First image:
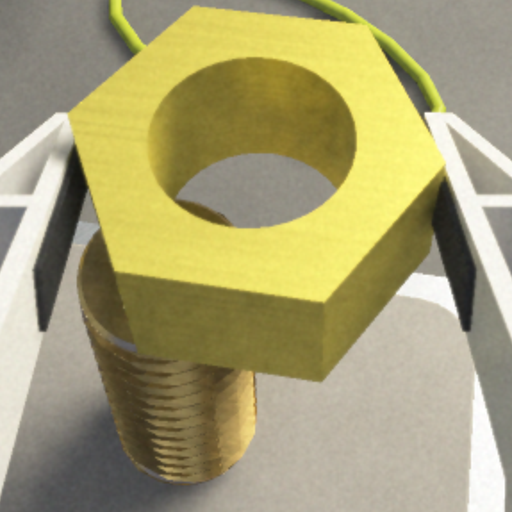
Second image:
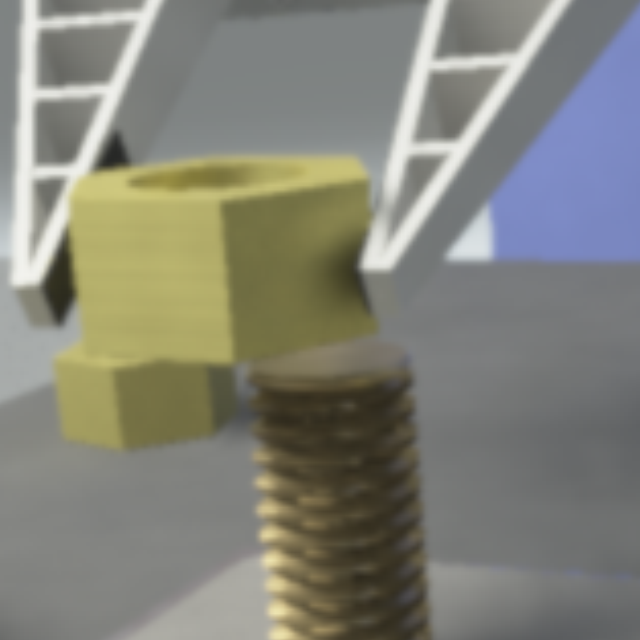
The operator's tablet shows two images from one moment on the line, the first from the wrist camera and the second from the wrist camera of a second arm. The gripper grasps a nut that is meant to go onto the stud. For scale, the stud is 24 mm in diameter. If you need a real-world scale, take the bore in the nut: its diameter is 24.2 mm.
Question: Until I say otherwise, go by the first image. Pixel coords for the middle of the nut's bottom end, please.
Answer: (257, 229)
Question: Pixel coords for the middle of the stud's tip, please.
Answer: (163, 270)
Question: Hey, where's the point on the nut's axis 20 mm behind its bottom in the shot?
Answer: (251, 139)
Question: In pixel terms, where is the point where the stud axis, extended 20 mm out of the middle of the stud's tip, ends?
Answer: (149, 187)
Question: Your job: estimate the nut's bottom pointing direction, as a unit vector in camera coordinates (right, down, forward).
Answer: [0.04, 0.64, 0.76]
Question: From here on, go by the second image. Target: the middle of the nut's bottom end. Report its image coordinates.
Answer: (231, 327)
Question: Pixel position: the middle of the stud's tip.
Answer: (328, 358)
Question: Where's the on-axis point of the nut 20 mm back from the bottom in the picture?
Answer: (218, 179)
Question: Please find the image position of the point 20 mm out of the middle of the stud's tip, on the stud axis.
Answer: (315, 211)
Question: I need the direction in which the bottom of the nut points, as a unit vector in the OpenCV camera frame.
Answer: [0.05, 0.94, 0.34]
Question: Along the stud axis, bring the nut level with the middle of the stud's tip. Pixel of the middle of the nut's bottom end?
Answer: (235, 364)
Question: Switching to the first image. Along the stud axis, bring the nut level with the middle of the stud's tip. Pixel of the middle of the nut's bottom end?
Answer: (258, 249)
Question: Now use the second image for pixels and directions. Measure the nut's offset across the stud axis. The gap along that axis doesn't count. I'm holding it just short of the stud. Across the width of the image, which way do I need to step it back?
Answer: To the right.
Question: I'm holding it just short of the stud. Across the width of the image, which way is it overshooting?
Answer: To the left.
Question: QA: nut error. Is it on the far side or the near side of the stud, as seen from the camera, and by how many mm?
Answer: Far side, 1.1 mm
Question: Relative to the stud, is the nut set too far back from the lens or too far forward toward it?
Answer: Too far back from the lens, 1.1 mm.
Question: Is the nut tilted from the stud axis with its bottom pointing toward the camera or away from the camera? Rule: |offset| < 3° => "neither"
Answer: neither
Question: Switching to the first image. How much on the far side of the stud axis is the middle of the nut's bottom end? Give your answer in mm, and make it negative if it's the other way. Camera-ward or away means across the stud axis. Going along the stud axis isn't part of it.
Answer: 1.6
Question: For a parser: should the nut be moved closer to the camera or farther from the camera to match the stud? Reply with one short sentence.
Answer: It should be moved closer to the camera.
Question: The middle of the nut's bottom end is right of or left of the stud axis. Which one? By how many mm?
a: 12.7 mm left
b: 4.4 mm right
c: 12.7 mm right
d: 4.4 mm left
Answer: c
